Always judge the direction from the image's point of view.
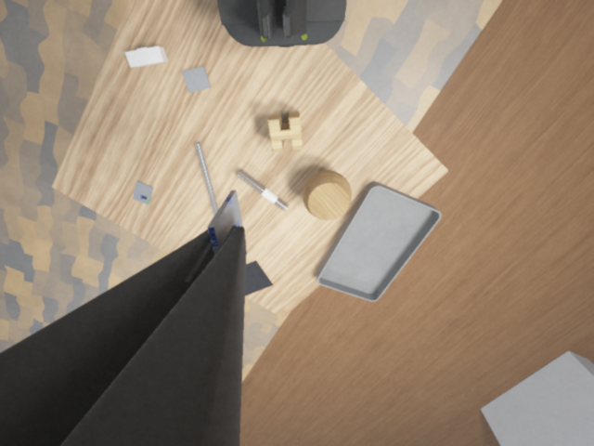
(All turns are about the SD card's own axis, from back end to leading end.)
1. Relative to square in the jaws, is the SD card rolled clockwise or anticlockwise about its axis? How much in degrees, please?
Anticlockwise, 5 degrees
